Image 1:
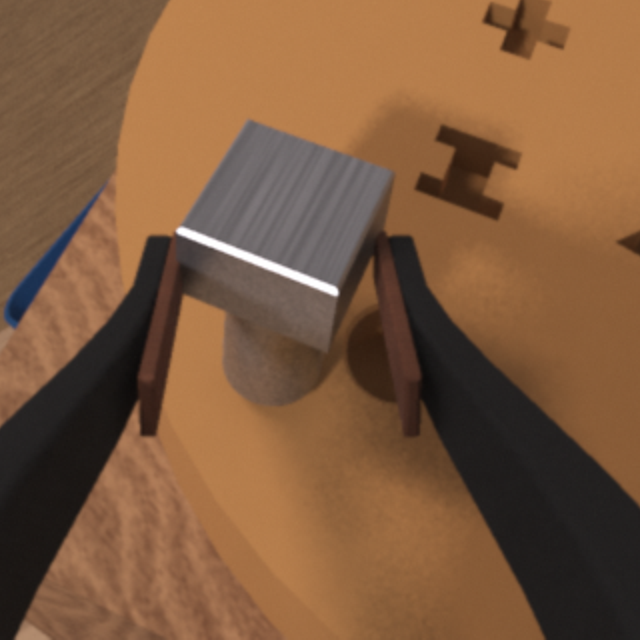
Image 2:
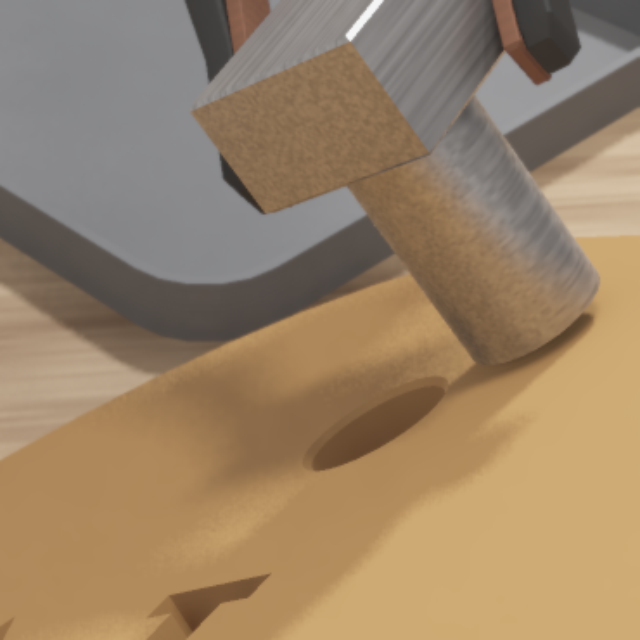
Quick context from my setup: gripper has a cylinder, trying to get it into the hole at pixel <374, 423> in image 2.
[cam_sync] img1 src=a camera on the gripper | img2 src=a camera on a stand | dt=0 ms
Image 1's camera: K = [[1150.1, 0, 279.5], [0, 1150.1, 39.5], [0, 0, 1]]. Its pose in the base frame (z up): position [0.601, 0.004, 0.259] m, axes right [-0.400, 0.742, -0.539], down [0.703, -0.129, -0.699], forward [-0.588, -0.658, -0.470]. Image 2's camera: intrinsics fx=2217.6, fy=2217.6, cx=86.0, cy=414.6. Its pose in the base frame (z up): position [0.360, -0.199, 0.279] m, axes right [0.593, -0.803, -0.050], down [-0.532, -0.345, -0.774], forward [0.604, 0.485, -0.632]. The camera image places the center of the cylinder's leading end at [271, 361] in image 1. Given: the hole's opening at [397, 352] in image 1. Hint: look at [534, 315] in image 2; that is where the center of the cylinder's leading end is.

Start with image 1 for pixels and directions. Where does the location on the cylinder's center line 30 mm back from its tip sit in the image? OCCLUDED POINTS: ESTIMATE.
[284, 243]
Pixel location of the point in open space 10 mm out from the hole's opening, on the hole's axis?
[404, 324]
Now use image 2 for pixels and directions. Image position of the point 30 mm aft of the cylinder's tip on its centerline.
[372, 87]
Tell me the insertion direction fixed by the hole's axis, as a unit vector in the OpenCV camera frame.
[0.53, 0.82, 0.21]
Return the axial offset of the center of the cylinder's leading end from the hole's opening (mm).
2.5 mm
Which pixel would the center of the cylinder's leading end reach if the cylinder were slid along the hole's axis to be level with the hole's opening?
[545, 335]
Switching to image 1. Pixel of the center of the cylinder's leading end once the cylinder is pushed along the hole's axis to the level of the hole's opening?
[271, 367]
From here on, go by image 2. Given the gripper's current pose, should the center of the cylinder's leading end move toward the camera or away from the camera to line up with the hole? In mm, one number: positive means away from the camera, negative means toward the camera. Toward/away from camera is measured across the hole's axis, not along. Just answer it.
4.0
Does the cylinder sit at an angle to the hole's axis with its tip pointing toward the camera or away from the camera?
away
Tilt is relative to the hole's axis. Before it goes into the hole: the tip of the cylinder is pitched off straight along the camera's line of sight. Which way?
Away from the lens
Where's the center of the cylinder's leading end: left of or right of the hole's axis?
right
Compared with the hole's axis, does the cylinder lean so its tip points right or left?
right
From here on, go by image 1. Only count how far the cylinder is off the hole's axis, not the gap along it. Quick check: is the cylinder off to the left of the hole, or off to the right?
It's off to the left.
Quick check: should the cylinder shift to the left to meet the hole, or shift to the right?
It should shift to the right.
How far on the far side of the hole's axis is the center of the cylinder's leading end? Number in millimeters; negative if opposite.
-6.2
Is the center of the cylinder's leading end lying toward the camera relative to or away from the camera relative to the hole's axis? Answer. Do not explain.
toward
